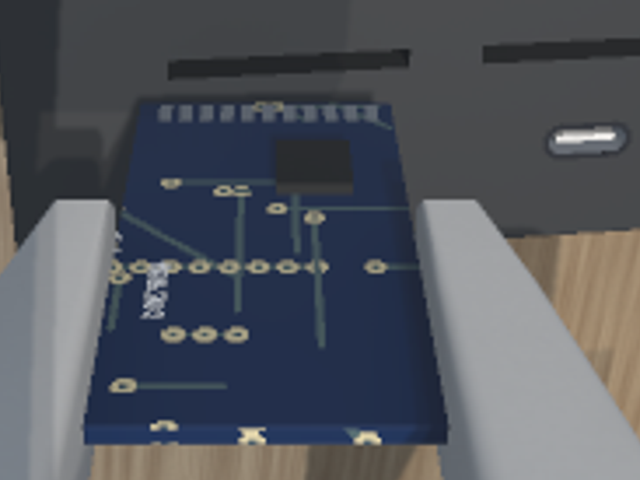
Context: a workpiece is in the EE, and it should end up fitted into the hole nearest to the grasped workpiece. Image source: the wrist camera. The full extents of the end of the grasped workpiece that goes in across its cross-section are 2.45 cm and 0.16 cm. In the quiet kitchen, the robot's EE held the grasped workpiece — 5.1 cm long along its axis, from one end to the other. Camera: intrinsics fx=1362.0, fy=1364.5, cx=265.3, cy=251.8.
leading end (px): (265, 110)
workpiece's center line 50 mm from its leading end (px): (265, 430)
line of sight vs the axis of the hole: 23 degrees
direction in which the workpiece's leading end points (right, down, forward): [0.00, -0.52, 0.85]
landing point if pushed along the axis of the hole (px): (258, 87)
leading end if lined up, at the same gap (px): (298, 86)
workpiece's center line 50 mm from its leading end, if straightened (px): (361, 399)
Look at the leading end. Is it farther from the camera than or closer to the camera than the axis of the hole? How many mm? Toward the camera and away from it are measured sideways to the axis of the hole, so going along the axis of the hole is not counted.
farther, 1.2 mm
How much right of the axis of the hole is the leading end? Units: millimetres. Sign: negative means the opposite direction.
-3.9
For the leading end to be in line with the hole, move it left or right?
right
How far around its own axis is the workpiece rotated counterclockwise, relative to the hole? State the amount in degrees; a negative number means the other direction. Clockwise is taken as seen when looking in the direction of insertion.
0
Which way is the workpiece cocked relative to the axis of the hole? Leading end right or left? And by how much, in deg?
right, 8 degrees
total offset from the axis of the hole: 4.0 mm
